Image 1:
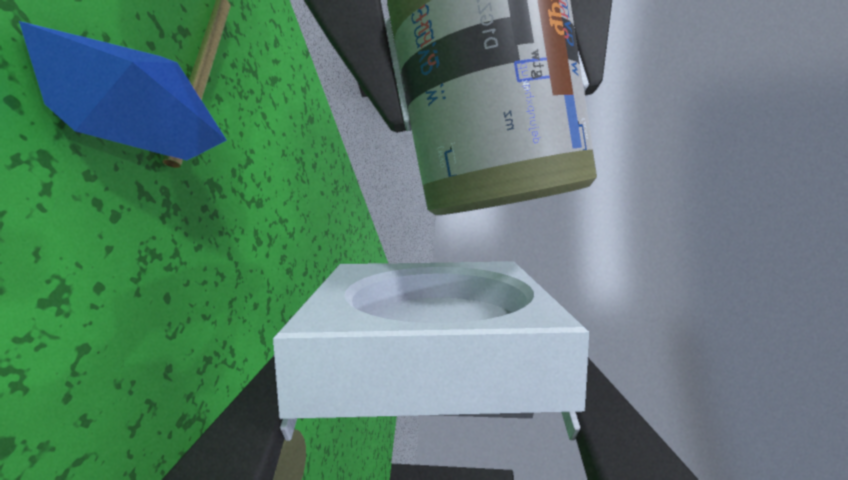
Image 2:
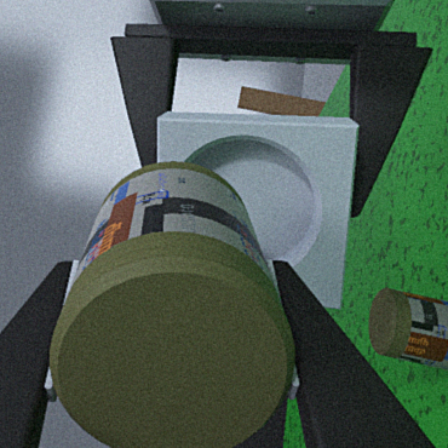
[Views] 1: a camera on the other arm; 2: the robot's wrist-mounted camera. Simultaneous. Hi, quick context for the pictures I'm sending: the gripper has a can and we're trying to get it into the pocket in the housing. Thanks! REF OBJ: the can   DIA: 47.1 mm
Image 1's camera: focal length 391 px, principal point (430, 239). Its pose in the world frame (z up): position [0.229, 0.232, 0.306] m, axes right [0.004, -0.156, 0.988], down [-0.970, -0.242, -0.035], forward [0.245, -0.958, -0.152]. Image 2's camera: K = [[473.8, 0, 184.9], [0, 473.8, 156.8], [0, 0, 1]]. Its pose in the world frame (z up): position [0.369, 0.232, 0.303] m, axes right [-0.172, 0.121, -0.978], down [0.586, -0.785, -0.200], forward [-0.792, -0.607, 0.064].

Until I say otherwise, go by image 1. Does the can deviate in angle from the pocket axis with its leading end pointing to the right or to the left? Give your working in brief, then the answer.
Leading end at (509, 200)
50 mm back along its center line: (477, 20)
If it were straight, that would be at (513, 11)
The difference has a component of 35.5 px to the left
At about 3.77 px/mm, that's 35.5 / 3.77 = 9.4 mm
Its back end leans asin(9.4 / 50) = 11° that way, so its leading end points to the right
Final answer: right
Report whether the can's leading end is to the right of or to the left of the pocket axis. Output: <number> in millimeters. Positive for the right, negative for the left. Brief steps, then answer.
Leading end at (509, 200), pocket at (438, 288)
Gap along the axis ≈ 25.7 mm
Pushed straight in, it lands at (507, 287)
Its miss has a component of 68.9 px to the right
Scale that way ≈ 3.39 px/mm
Offset = 68.9 / 3.39 = 20.3 mm
Final answer: 20.3
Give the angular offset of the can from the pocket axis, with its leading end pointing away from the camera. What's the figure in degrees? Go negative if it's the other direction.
-3
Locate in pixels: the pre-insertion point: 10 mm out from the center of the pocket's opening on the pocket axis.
(438, 255)
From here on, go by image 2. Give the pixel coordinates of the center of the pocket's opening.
(242, 210)
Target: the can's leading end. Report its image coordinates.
(173, 231)
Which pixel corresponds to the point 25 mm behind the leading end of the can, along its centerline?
(173, 274)
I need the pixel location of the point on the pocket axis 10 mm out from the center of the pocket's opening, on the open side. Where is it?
(241, 220)
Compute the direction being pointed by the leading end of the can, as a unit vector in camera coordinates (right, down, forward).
[-0.02, -0.29, 0.96]
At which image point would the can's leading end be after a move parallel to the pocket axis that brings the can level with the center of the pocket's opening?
(186, 205)
